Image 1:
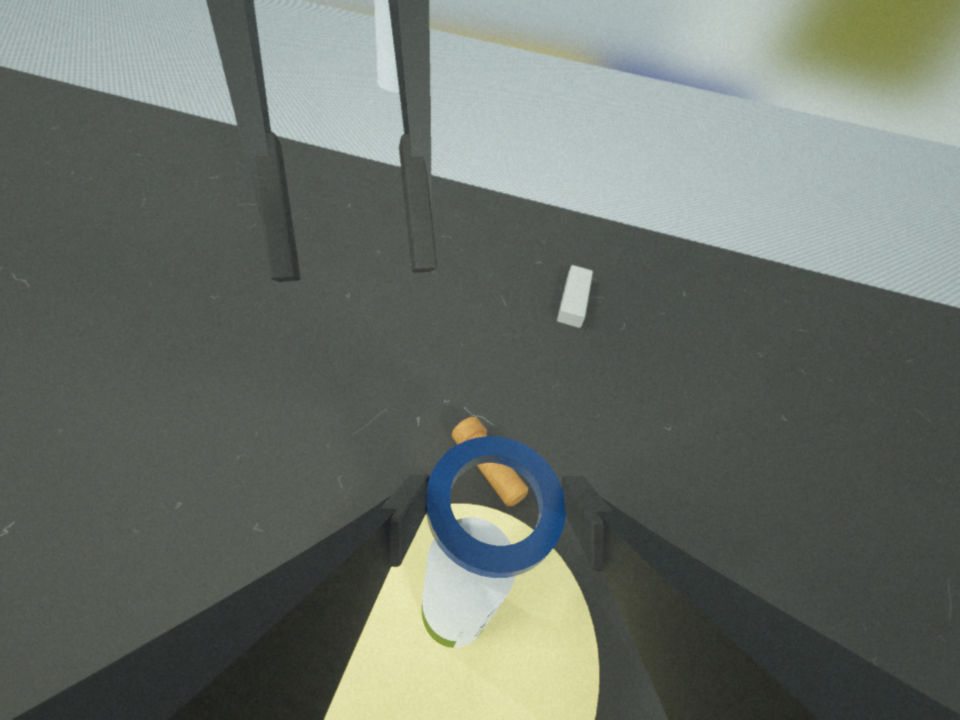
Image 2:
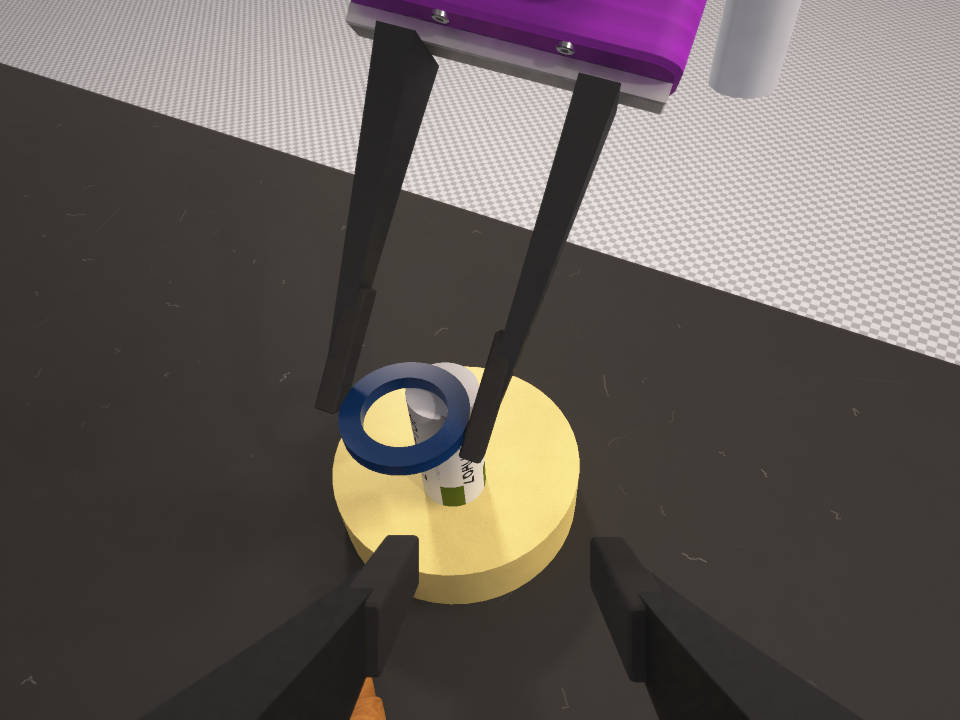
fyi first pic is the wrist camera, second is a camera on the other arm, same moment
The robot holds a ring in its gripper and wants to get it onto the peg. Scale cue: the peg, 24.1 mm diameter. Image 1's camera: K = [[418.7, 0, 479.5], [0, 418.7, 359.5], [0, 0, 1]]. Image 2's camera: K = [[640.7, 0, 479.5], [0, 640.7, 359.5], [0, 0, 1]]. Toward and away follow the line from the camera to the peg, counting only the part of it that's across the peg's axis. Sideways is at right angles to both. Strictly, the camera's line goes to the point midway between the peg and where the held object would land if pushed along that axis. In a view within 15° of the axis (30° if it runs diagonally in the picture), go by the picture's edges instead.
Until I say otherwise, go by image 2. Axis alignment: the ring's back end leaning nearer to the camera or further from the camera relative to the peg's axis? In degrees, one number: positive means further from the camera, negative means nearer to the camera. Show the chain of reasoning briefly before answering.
If it were straight, the ring would be seen about 38° from end-on
It's seen about 38° from end-on
Its back end leans 38 - 38 = 0°
Answer: 0
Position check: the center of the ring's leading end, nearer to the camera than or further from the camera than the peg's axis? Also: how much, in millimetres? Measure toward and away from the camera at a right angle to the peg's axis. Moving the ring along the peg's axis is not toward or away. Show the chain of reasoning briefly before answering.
Image 2: lower end at (406, 420), peg at (442, 389)
Image 1: lower end at (494, 504), peg at (472, 561)
Let g be the gap along the axis, d the offset away from image 2's camera, and s the offset to the right in image 2
s ≈ -12.7 mm
In image 2 it looks -7.9 mm out along the axis: 0.65 g + 0.76 d + 0.04 s = -7.9
In image 1 it looks 16.4 mm out along the axis: 0.31 g - 0.63 d - 0.71 s = 16.4
Solving: g = 1.5 mm, d = -11.0 mm
Answer: 11.0 mm nearer
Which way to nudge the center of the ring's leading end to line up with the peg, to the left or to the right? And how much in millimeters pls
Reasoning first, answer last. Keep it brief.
Lower end at (406, 420), peg at (442, 389)
Gap along the axis ≈ 1.4 mm
Pushed straight on, it lands at (407, 423)
Its miss has a component of 40.4 px to the left
Scale that way ≈ 3.18 px/mm
Offset = 40.4 / 3.18 = 12.7 mm
Answer: 12.7 mm right
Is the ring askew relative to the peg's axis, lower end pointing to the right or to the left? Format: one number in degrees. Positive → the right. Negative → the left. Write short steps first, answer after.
Lower end at (406, 420)
10 mm back along its center line: (402, 400)
If it were straight, that would be at (402, 400)
The difference has a component of 0.0 px to the left
At about 3.4 px/mm, that's 0.0 / 3.4 = 0.0 mm
Its back end leans asin(0.0 / 10) = 0° that way
Answer: 0
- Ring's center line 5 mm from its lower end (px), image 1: (496, 496)
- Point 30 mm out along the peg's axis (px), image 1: (488, 517)
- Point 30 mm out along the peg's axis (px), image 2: (432, 322)
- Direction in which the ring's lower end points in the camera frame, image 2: [0.05, 0.68, 0.73]
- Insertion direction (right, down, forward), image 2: [0.05, 0.68, 0.73]
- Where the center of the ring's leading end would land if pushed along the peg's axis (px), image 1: (493, 506)
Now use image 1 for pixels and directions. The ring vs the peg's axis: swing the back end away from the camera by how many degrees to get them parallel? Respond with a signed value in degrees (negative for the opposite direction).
0
